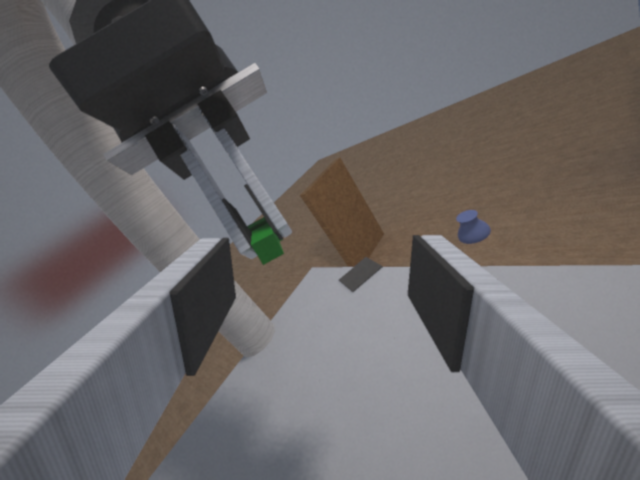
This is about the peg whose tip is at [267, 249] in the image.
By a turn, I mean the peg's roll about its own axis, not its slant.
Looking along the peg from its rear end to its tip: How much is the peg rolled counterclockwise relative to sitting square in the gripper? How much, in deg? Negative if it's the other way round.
5
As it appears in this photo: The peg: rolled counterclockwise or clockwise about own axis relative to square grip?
clockwise
